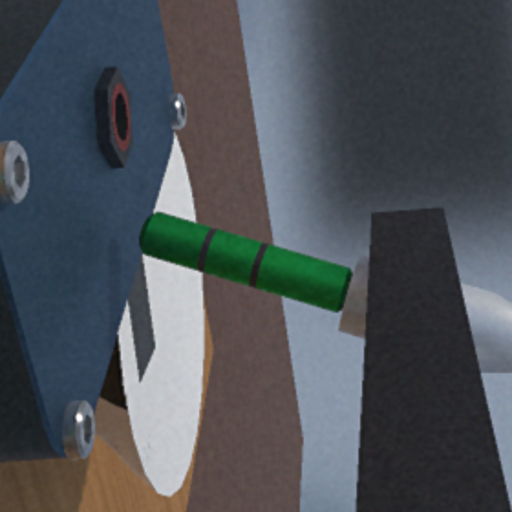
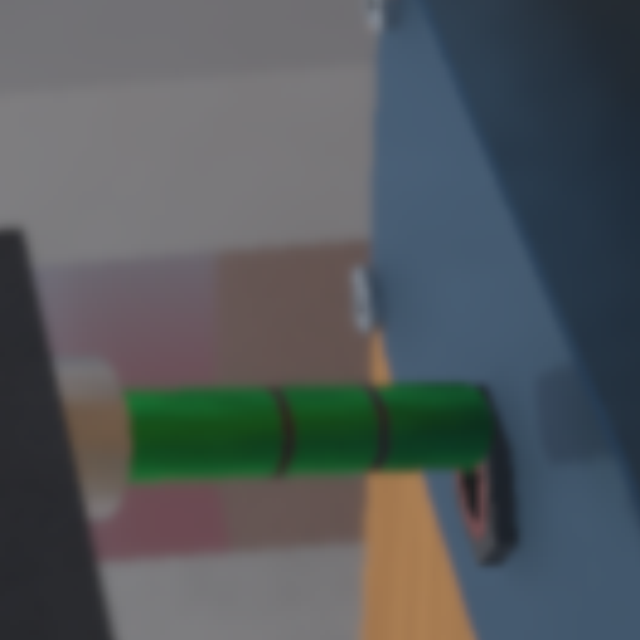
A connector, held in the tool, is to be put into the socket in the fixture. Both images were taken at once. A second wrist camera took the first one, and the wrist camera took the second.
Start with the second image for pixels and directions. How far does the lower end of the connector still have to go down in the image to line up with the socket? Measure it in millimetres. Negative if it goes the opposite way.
3.7
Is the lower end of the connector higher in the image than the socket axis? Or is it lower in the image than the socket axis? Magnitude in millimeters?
Higher, 3.7 mm
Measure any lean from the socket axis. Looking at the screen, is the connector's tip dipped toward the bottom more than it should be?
Yes
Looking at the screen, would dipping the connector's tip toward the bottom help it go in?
No
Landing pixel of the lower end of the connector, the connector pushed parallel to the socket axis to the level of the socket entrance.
(510, 422)
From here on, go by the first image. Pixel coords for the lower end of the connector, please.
(145, 231)
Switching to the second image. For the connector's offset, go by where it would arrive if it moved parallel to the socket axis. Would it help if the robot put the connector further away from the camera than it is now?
Yes
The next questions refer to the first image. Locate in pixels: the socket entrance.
(121, 116)
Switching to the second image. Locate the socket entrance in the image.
(470, 476)
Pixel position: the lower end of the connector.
(476, 425)
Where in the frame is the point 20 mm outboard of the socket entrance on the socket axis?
(216, 496)
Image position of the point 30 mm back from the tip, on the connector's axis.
(96, 436)
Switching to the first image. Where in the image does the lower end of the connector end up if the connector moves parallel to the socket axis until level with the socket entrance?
(127, 232)
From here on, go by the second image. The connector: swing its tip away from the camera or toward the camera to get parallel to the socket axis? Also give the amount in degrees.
Toward, 21°
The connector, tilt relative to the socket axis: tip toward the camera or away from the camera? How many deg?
Away, 21°
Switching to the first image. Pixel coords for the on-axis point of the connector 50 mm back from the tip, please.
(491, 334)
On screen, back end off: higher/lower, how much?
Lower, 20°
